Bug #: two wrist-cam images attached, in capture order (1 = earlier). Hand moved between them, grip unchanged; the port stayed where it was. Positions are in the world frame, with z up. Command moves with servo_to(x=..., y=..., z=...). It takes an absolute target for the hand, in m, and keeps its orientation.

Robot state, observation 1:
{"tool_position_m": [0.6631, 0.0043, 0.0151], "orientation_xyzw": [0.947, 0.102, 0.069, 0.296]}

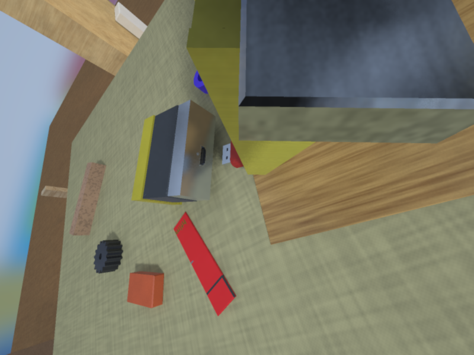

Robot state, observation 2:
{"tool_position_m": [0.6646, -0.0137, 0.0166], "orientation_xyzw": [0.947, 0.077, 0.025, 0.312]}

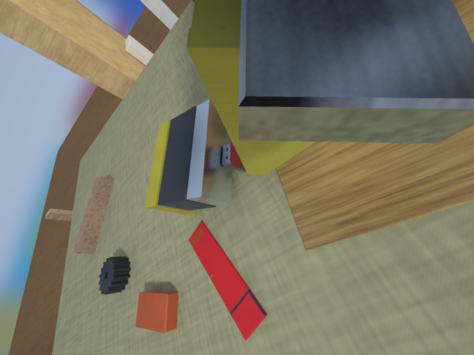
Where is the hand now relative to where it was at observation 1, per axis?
[0.0015, -0.0180, 0.0015]
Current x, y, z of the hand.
[0.6646, -0.0137, 0.0166]
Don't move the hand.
servo_to(x=0.6646, y=-0.0137, z=0.0166)
